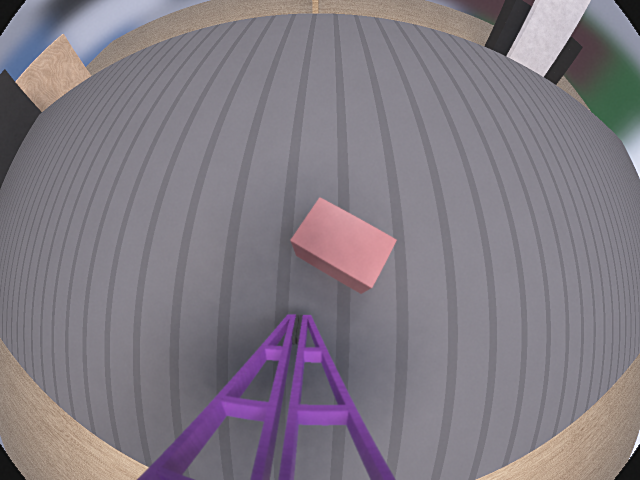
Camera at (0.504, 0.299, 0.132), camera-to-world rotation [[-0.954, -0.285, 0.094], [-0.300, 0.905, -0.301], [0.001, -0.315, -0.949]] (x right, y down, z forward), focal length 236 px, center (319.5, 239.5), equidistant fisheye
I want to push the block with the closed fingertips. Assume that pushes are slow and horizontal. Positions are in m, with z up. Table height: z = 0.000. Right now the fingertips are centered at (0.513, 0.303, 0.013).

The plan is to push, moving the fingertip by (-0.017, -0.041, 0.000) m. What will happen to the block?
It slides, and turns counterclockwise by about 35° (seen from above).

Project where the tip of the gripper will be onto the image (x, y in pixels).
(354, 251)

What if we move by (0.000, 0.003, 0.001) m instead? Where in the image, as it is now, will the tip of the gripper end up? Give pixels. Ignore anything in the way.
(297, 323)
